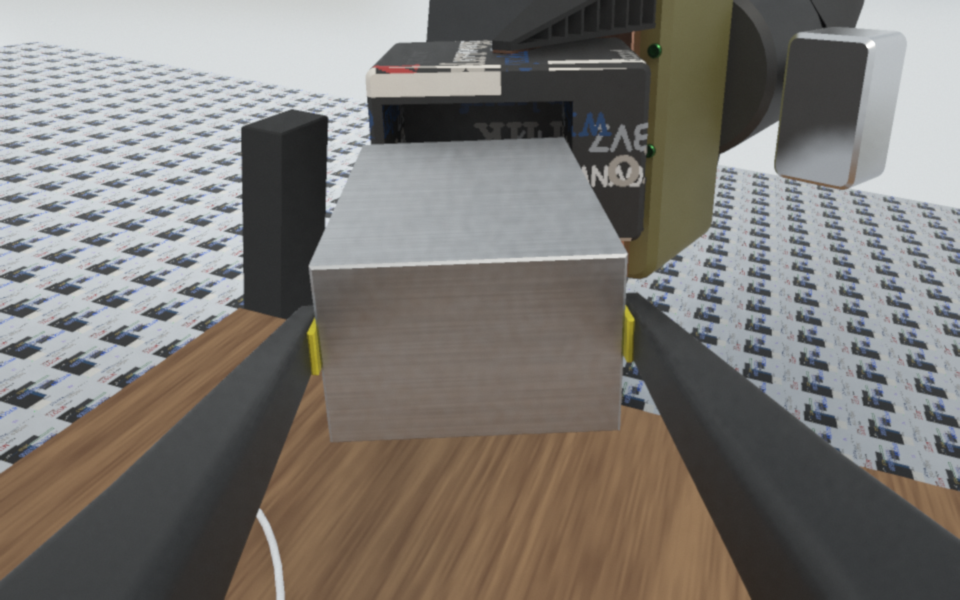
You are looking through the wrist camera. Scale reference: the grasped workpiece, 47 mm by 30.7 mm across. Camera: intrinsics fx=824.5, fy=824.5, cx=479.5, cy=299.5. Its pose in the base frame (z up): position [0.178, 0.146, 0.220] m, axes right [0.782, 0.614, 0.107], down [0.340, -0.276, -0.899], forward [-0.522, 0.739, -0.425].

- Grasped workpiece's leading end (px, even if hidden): [466, 203]
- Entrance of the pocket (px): [478, 165]
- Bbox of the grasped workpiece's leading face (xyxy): [365, 139, 561, 264]
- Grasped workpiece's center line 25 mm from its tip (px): [467, 237]
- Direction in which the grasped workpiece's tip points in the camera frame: [-0.03, -0.40, 0.92]

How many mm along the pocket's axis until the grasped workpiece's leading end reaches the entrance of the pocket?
Hard to tell when looking along the axis: probably 19 to 42 mm. A look from the side would settle it.
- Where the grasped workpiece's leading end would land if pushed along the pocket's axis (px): [469, 178]
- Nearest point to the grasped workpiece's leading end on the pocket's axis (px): [475, 189]
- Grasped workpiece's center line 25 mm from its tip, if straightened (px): [460, 238]

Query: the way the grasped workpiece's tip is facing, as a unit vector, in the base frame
[-0.64, 0.77, -0.03]

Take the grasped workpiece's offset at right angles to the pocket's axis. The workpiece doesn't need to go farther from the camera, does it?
No, it doesn't.

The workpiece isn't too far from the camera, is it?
Yes, it is.

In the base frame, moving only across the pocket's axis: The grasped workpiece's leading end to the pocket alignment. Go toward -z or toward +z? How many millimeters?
+z, 3.8 mm

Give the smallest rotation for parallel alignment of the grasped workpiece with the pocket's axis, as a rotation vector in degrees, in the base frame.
[1, 0, -3]

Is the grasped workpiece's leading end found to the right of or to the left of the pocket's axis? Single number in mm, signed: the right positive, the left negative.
-1.8

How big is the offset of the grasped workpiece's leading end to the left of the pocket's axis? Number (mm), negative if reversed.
1.8

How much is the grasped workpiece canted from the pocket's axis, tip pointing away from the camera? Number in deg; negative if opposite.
0.9

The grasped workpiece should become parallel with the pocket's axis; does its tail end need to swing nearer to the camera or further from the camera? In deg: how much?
Further, 0.9°

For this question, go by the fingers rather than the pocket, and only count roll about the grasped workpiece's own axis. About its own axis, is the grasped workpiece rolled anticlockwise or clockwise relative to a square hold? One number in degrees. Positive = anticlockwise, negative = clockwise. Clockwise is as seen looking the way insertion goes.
0.0

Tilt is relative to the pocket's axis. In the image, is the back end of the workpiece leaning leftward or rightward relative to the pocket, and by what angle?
Rightward, 3.2°

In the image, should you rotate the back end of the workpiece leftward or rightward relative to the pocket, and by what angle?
Leftward, 3.2°
